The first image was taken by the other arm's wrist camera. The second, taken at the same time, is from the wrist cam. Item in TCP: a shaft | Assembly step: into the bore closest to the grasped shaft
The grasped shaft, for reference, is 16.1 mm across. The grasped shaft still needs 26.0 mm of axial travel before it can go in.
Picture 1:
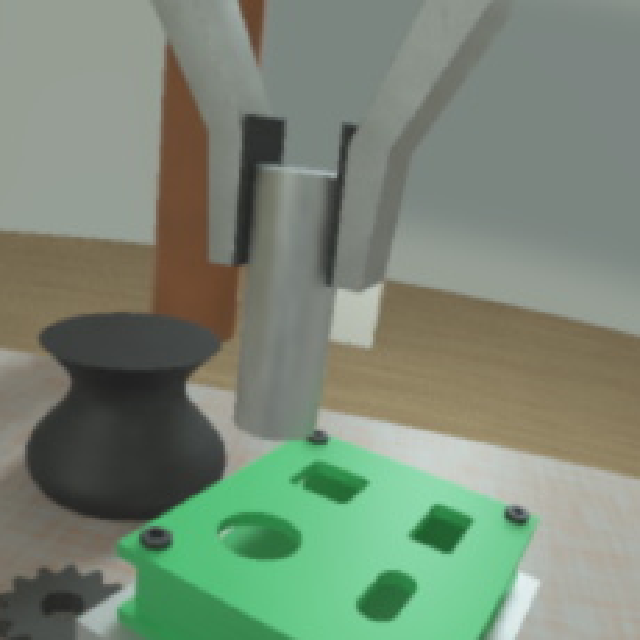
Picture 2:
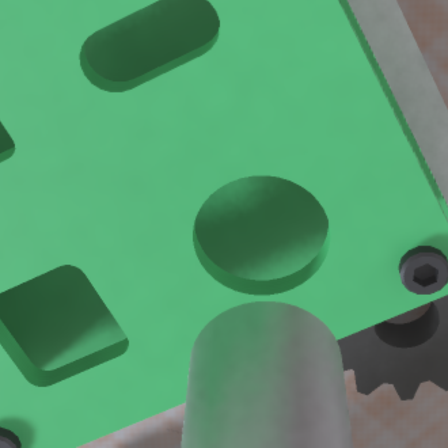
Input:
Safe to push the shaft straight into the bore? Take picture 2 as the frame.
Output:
Yes. It's lined up and straight, so push it straight in.
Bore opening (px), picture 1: [259, 534]
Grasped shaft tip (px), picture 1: [274, 422]
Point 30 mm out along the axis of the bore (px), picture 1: [278, 403]
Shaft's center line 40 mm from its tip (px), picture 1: [299, 212]
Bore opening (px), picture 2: [261, 237]
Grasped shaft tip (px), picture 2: [265, 365]
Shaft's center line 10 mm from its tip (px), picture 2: [266, 432]
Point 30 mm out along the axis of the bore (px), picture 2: [262, 390]
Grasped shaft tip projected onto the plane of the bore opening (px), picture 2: [264, 236]
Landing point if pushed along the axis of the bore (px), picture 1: [258, 535]

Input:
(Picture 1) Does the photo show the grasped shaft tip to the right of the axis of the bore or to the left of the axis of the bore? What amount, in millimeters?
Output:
Left, 0.3 mm

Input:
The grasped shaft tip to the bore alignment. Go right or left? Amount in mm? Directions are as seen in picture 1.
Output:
Right, 0.3 mm
